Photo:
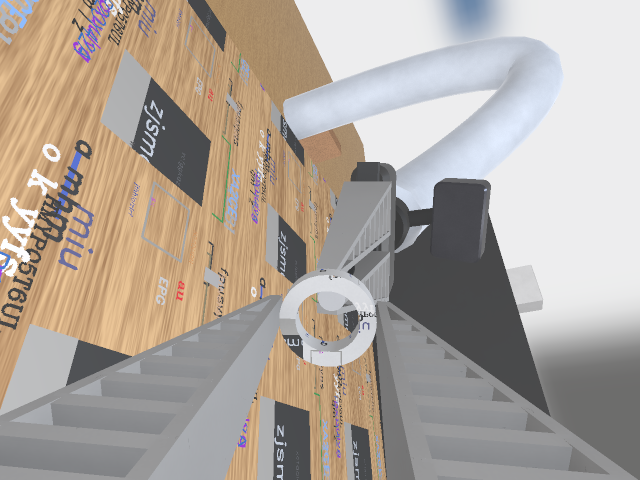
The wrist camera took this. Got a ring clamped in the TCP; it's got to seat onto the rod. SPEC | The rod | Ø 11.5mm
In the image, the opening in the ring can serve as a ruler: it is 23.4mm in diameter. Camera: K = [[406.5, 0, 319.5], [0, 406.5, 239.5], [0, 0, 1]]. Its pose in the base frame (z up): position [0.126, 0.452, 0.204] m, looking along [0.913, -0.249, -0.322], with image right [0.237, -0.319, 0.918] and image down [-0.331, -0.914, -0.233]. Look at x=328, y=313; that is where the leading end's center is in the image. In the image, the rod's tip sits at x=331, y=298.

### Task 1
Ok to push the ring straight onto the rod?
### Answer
Yes. It's lined up and straight, so slide it straight on.
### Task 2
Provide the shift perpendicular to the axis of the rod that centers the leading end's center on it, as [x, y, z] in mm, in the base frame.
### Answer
[0.0, 0.0, 0.0]
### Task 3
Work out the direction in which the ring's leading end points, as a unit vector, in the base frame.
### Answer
[0.98, -0.08, -0.18]
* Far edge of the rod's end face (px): x=329, y=310
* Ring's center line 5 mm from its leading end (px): x=328, y=318
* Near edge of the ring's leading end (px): x=336, y=269
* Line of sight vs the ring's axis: 23 degrees
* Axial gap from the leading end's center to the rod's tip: 16.4 mm
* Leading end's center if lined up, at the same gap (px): x=328, y=313
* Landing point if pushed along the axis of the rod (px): x=331, y=298
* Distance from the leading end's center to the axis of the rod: 0.0 mm
